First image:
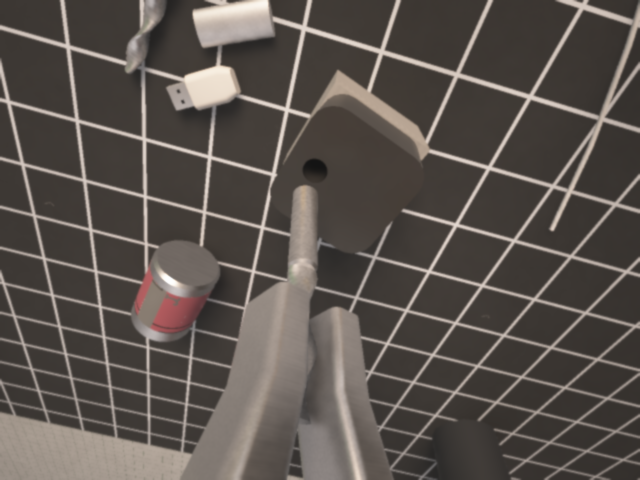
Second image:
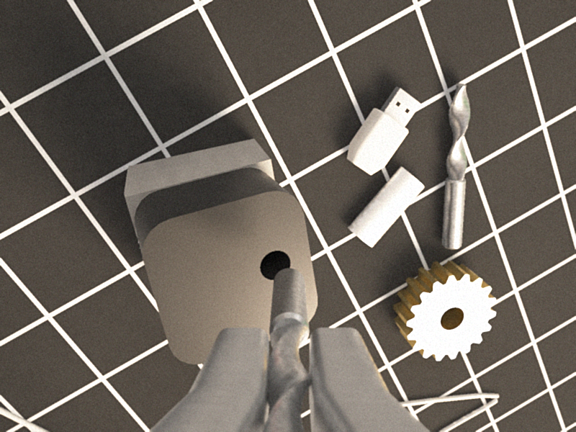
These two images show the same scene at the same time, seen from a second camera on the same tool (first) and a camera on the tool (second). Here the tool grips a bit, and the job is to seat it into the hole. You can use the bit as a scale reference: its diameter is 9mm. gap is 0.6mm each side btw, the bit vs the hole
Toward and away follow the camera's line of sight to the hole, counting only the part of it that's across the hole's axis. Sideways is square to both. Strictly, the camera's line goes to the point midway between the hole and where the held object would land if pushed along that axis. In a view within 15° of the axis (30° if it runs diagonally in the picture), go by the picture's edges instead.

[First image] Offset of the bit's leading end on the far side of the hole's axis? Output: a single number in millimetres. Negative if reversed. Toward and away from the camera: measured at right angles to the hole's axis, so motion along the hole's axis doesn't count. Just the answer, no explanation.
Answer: 3
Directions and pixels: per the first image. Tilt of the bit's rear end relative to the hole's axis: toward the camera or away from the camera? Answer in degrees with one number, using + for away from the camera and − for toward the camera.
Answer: 14
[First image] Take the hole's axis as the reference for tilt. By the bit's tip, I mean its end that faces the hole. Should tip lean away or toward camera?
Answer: away
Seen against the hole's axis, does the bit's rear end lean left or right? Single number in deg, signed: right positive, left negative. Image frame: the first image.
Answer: 16
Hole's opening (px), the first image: (315, 171)
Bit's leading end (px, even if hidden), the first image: (305, 193)
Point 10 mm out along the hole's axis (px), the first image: (310, 179)
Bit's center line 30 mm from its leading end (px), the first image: (303, 258)
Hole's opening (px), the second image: (275, 265)
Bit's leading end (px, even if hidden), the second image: (289, 282)
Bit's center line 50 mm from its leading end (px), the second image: (289, 367)
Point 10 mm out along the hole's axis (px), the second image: (285, 279)
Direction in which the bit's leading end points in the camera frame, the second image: [0.00, -0.20, 0.98]
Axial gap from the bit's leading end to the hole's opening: 17 mm
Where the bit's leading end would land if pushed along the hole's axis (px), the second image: (271, 259)
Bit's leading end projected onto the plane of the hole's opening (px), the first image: (313, 177)
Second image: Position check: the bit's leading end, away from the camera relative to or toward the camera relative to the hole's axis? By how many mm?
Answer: Toward, 3 mm
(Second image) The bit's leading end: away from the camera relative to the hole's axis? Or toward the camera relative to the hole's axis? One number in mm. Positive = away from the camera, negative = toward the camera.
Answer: -3
